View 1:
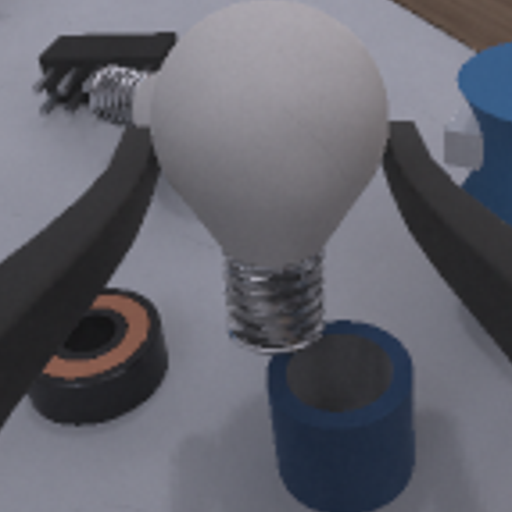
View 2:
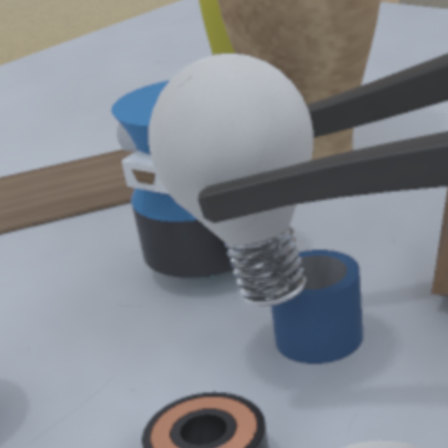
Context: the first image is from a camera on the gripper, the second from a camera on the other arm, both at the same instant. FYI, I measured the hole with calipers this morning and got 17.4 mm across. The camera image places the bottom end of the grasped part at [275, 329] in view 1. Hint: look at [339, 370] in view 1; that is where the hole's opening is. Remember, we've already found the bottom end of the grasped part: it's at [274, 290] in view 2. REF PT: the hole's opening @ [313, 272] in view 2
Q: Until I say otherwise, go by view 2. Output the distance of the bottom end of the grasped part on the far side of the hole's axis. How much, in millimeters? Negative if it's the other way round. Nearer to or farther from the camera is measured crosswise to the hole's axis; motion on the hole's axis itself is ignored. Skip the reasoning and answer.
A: -9.6

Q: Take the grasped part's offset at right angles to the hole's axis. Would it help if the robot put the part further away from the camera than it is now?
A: Yes
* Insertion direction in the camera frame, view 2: [0.10, 0.79, 0.60]

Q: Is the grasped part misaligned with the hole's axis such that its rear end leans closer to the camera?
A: No

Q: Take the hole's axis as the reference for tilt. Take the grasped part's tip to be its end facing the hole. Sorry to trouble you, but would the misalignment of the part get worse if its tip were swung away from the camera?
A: No
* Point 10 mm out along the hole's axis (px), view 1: [335, 324]
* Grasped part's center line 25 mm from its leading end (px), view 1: [272, 197]
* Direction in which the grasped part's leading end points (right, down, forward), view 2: [0.25, 0.82, 0.52]
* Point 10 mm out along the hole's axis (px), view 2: [310, 237]
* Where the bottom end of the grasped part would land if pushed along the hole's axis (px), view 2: [275, 295]

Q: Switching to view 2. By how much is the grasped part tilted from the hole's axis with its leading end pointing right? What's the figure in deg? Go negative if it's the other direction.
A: +8.5
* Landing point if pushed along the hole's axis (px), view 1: [276, 335]

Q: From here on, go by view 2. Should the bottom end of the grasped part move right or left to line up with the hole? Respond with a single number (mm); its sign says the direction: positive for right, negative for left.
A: +10.2

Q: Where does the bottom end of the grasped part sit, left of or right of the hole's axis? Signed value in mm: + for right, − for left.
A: -10.2
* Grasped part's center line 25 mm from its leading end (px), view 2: [247, 197]
